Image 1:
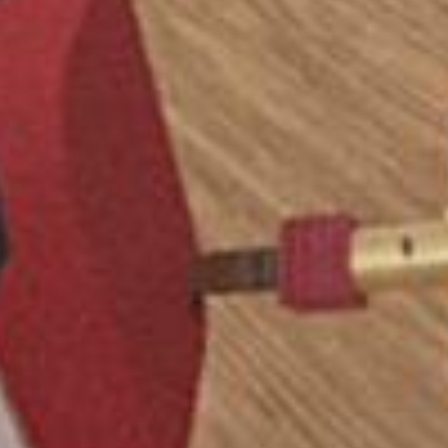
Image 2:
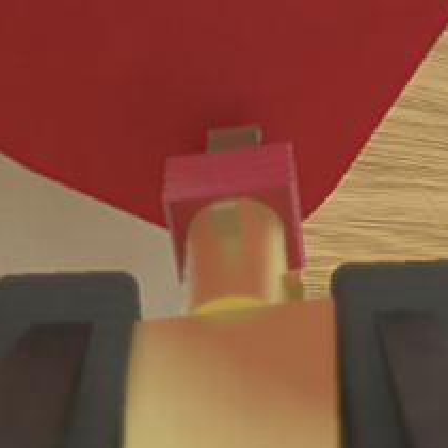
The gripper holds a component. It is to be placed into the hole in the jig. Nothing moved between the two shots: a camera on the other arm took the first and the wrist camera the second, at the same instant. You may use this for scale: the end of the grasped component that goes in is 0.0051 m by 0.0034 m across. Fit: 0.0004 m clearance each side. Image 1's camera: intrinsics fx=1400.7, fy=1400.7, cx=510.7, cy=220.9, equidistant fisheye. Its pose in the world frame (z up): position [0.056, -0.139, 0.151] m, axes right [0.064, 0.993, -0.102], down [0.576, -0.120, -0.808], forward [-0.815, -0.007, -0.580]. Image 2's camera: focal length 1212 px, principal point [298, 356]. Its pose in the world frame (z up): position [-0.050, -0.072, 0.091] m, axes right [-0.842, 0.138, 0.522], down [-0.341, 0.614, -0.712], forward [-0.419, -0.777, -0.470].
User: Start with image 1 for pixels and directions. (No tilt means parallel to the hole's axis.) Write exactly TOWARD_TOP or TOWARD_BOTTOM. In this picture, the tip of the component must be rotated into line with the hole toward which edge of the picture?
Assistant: TOWARD_BOTTOM
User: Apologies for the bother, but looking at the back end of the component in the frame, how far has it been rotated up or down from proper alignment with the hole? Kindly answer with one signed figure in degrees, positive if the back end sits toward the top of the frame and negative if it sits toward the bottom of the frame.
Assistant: -1.9°
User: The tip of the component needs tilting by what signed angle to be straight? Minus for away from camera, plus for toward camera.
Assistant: +9.5°
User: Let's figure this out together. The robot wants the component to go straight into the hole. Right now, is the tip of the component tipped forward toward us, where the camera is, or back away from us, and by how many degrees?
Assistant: Back away from us, 9.5 degrees.
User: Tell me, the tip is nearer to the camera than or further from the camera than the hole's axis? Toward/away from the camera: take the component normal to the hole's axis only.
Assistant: nearer
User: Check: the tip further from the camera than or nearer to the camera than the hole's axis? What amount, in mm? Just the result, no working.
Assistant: nearer, 5.9 mm
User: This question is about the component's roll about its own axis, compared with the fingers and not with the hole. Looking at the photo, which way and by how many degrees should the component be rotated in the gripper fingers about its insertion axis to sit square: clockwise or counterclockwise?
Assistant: clockwise, 6.2°
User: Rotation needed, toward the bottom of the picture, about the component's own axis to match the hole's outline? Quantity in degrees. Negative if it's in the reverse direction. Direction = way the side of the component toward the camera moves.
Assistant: -38.2
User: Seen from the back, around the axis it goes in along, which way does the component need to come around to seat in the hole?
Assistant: Clockwise
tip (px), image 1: [192, 275]
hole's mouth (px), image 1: [195, 300]
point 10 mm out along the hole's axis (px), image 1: [266, 292]
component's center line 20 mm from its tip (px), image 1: [336, 263]
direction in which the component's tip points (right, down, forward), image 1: [-0.98, 0.09, 0.17]
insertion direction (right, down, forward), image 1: [-0.99, 0.12, 0.01]
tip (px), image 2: [235, 142]
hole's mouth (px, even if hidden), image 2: [227, 192]
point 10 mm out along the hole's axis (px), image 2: [236, 243]
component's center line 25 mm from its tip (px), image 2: [235, 245]
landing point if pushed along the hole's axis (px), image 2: [234, 135]
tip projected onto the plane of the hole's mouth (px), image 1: [181, 277]
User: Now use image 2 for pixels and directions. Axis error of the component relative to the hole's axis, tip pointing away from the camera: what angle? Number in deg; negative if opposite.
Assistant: +8.7
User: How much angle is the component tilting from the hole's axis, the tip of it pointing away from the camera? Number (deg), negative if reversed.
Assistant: +8.7
